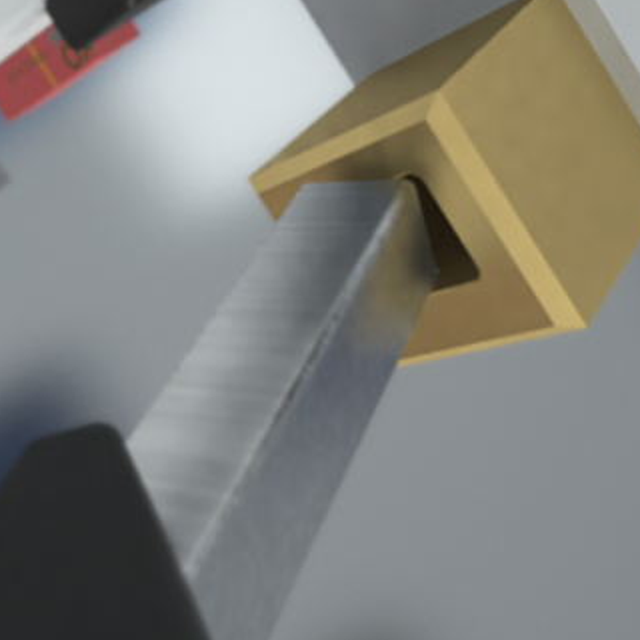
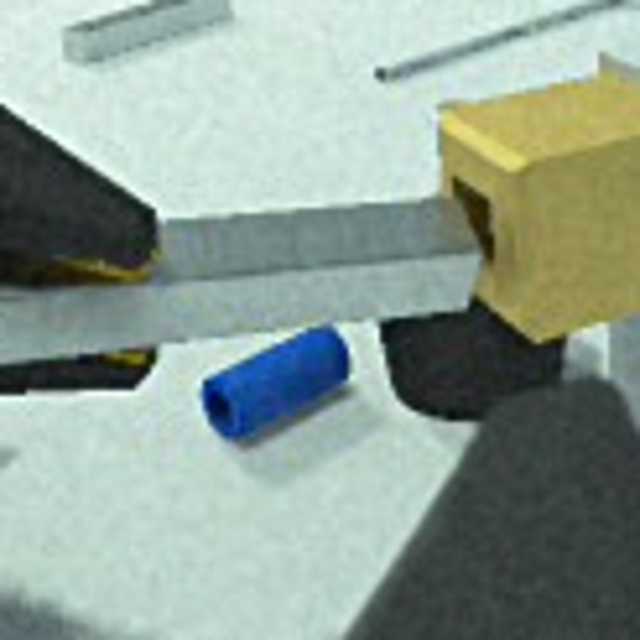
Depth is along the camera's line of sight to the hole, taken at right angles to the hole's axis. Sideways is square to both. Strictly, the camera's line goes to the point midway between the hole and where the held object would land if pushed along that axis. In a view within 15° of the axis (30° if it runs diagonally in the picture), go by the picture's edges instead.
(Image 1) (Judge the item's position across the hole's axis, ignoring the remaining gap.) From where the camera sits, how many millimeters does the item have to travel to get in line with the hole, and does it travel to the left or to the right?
2.9 mm, to the right
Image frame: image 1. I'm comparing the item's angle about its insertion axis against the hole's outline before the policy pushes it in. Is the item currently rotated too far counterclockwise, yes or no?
No.
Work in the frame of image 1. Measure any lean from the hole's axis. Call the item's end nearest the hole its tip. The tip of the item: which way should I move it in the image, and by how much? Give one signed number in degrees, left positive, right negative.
-8.8°
